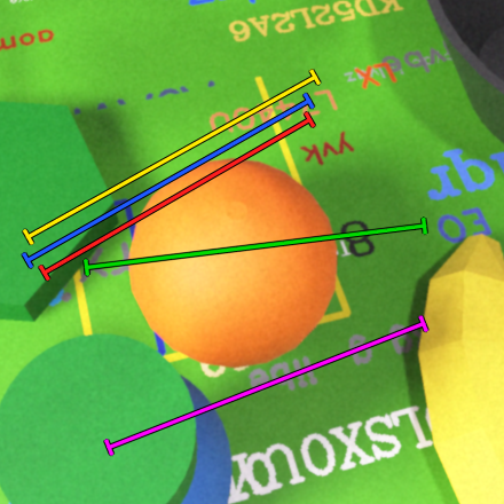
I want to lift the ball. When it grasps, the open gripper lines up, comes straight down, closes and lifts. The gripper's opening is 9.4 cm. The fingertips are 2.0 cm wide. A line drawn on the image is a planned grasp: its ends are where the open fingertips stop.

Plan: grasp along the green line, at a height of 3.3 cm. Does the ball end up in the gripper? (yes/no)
yes
